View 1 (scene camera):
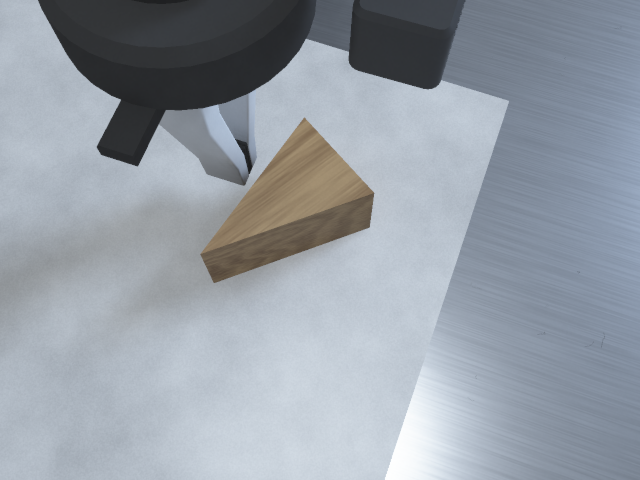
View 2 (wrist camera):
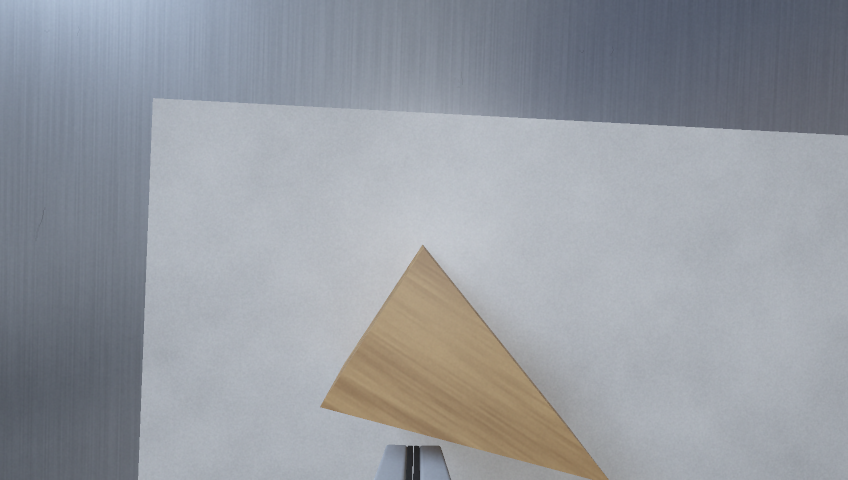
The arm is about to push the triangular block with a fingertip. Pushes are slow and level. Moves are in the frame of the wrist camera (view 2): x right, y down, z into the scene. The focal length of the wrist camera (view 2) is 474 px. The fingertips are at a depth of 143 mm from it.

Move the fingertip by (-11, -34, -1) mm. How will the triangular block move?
It slides, and turns clockwise by about 25° (seen from above).
